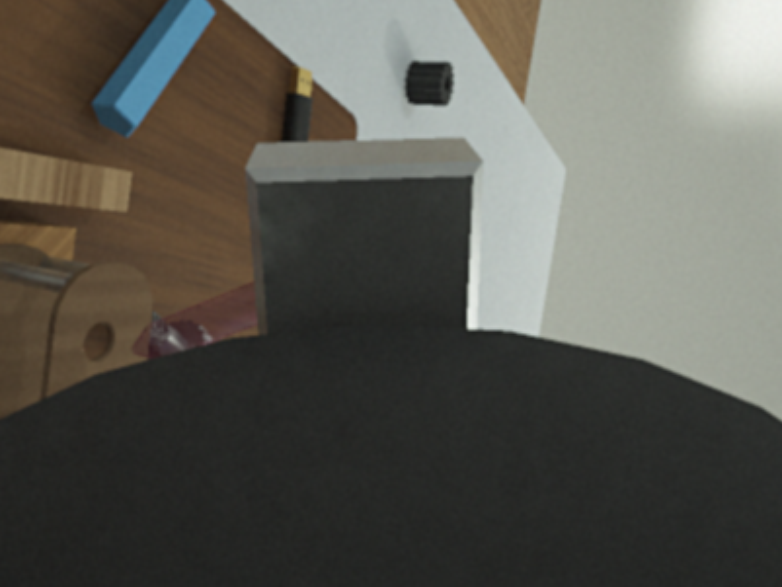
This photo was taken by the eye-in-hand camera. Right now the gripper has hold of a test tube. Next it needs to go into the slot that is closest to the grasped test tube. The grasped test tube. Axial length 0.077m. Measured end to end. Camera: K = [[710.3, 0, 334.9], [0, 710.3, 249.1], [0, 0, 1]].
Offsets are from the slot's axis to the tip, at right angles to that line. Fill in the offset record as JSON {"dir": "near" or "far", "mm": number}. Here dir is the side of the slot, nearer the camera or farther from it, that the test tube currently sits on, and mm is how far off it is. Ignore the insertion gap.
{"dir": "near", "mm": 1.1}
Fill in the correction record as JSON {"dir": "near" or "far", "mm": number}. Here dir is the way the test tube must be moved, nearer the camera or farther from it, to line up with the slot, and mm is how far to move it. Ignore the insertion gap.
{"dir": "far", "mm": 1.1}
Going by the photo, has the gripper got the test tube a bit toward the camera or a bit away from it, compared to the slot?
A bit toward the camera, 1.1 mm.
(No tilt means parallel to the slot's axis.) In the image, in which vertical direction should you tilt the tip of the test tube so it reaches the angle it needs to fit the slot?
Up
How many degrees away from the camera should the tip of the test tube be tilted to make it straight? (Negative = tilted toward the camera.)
-15°
